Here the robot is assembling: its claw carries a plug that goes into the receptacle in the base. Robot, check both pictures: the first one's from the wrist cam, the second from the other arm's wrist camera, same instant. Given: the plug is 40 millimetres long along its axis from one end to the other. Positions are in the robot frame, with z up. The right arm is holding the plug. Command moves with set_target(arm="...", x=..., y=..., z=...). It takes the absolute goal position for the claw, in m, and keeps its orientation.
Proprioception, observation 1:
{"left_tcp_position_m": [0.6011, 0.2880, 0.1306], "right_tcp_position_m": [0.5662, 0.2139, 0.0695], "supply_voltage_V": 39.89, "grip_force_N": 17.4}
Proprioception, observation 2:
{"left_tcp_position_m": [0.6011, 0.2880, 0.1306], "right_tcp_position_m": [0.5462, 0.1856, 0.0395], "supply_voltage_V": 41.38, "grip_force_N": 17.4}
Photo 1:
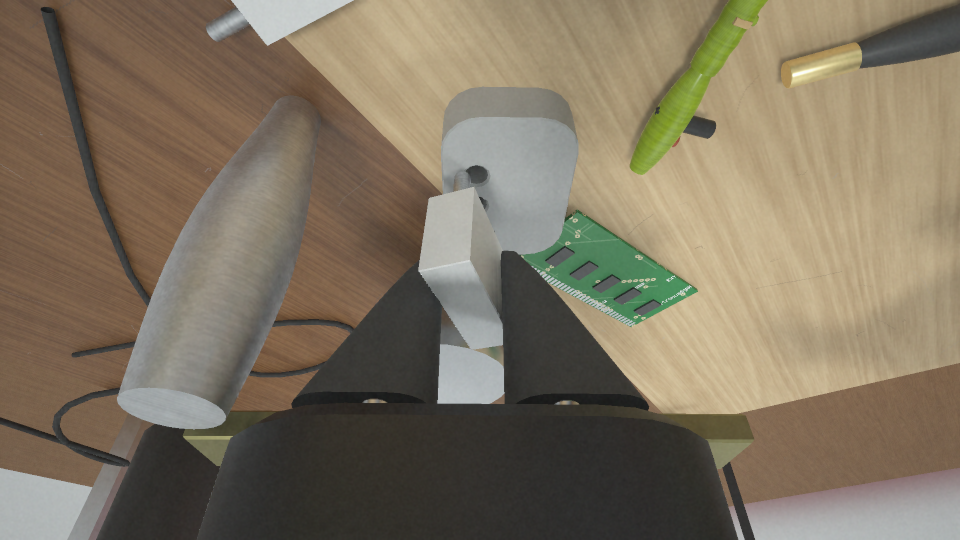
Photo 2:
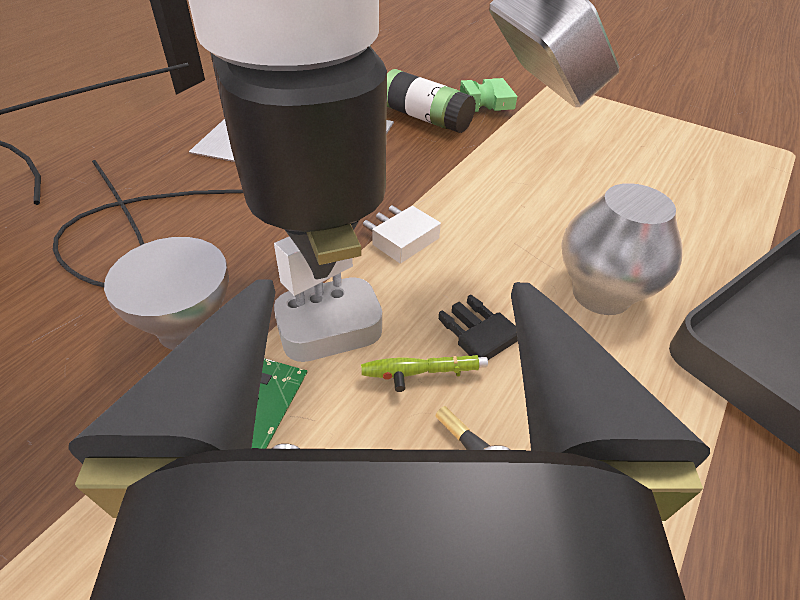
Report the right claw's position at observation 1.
[0.5662, 0.2139, 0.0695]
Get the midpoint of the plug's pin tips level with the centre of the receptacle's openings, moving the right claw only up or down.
set_target(arm="right", x=0.5462, y=0.1856, z=0.0368)
